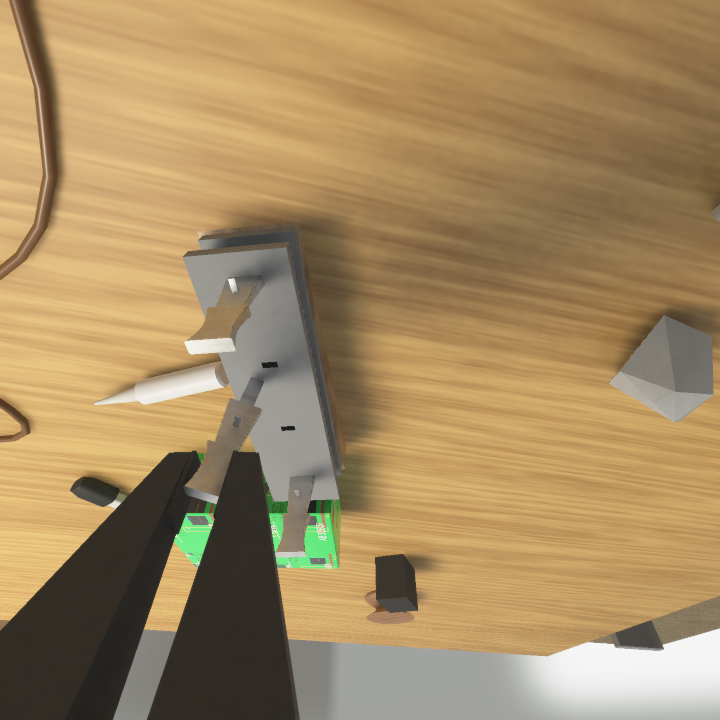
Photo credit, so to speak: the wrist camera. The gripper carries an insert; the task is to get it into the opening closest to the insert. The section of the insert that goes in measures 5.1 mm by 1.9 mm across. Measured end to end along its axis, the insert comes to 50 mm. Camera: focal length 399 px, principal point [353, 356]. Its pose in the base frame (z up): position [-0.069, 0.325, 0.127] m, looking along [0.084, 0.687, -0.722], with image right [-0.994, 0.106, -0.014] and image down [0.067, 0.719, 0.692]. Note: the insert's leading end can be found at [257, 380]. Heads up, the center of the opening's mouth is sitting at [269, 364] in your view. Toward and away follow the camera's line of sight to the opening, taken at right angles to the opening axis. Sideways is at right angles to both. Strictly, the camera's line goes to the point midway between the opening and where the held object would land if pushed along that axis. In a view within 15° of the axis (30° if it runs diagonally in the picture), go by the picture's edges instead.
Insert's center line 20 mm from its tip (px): [239, 419]
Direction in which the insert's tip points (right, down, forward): [0.11, -0.60, 0.80]
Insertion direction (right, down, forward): [0.03, -0.59, 0.80]
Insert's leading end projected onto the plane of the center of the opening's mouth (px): [257, 380]
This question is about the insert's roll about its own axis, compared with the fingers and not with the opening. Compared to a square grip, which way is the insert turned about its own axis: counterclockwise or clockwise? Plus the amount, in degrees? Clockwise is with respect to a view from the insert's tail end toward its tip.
21.5 degrees clockwise
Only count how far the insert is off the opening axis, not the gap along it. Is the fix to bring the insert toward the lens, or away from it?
Toward the lens, 8.8 mm.
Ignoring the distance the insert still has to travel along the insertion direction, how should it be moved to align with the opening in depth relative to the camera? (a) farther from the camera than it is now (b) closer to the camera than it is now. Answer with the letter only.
b
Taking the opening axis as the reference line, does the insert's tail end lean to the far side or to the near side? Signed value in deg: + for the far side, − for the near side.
2.0
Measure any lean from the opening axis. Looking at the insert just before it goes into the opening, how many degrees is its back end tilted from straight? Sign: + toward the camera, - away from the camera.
-2.0°
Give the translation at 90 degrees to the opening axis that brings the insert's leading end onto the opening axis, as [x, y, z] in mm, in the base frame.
[-6.3, -6.6, -0.9]
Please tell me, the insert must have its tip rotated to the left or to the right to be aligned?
To the left.
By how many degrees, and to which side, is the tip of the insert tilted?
4.1° to the right
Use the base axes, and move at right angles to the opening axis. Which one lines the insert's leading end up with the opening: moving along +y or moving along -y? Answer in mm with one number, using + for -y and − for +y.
6.6
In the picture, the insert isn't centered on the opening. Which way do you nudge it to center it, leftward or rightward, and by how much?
Rightward, 2.5 mm
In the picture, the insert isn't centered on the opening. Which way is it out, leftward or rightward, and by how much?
Leftward, 2.5 mm
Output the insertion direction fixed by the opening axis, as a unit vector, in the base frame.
[0.00, 0.13, -0.99]
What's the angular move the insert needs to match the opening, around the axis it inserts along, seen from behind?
27.4 degrees counterclockwise
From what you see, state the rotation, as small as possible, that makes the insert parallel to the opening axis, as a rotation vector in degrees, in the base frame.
[0, -5, -1]
